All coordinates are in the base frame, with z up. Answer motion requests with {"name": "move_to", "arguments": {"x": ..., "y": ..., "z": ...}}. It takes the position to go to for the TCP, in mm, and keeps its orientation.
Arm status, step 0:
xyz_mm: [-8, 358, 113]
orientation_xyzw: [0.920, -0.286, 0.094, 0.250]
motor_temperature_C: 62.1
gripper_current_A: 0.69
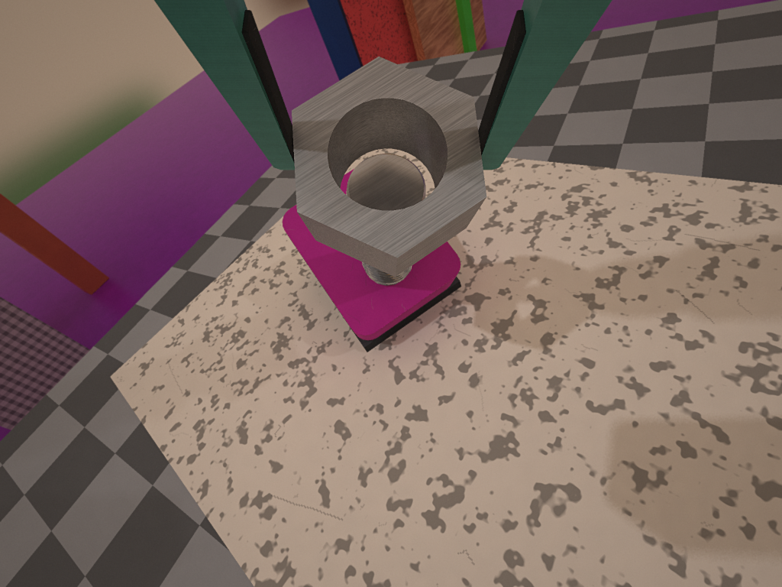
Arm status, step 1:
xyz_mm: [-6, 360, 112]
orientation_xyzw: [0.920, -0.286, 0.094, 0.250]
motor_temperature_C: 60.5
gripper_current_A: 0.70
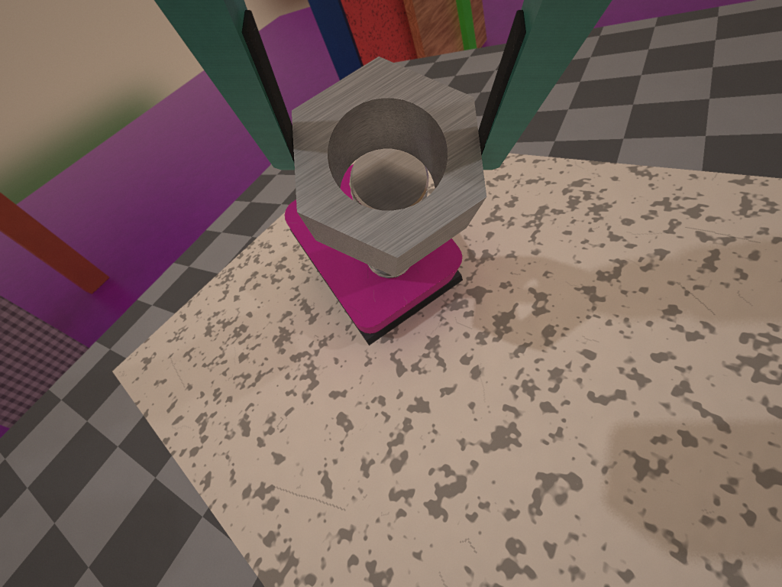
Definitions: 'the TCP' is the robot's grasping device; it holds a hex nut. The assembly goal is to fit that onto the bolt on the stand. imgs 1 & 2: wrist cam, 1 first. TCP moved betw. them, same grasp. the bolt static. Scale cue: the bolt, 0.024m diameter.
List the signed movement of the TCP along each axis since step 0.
[2, 2, -1]
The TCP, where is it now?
[-6, 360, 112]
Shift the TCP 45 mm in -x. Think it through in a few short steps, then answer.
Now at [-6, 360, 112]
Move by [-45, 0, 0]
x: -6 - 45 = -51
y: 360 + 0 = 360
z: 112 + 0 = 112
Answer: {"name": "move_to", "arguments": {"x": -51, "y": 360, "z": 112}}
